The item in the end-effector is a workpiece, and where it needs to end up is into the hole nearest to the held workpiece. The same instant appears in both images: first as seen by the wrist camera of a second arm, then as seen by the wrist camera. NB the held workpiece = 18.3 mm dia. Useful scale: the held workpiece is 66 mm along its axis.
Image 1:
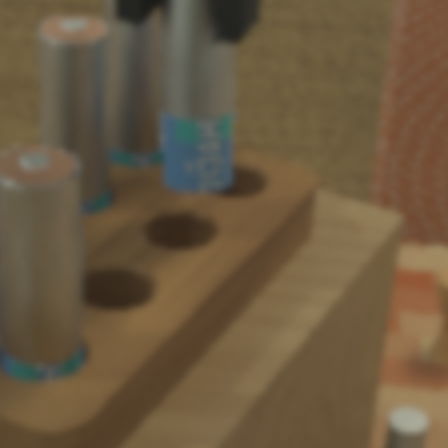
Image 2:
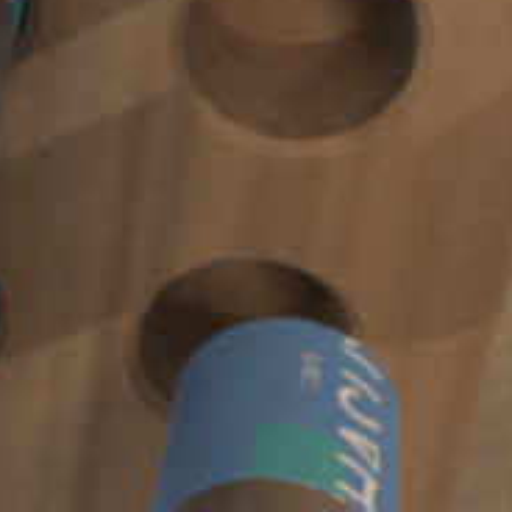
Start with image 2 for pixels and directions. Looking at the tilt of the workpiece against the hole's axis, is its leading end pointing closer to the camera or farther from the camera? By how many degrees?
7.4° farther
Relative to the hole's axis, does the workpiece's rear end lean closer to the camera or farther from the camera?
closer
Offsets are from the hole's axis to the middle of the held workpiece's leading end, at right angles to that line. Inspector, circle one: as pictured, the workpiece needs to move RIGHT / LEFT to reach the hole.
Left
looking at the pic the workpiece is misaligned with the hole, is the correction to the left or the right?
to the left
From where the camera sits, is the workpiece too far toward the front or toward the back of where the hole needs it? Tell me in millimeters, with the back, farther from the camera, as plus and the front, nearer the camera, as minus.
-5 mm
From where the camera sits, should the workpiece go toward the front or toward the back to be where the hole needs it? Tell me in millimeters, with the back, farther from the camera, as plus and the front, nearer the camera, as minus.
+5 mm
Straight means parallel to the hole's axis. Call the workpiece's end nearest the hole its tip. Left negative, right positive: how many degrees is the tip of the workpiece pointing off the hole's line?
5.2°
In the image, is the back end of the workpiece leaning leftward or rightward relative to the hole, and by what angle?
Leftward, 5.2°
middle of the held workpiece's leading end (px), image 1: (198, 181)
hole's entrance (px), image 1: (178, 228)
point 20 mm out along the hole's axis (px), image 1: (181, 162)
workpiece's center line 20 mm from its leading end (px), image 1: (197, 108)
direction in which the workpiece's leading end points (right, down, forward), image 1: [-0.03, 0.90, 0.43]
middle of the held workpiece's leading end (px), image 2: (286, 412)
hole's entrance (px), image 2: (245, 353)
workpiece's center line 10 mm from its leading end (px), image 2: (278, 494)
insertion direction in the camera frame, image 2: [0.00, -0.42, 0.91]
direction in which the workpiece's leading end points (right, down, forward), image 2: [0.09, -0.30, 0.95]
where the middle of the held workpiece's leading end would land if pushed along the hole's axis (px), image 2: (281, 310)
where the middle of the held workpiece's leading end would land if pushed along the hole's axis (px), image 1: (196, 222)
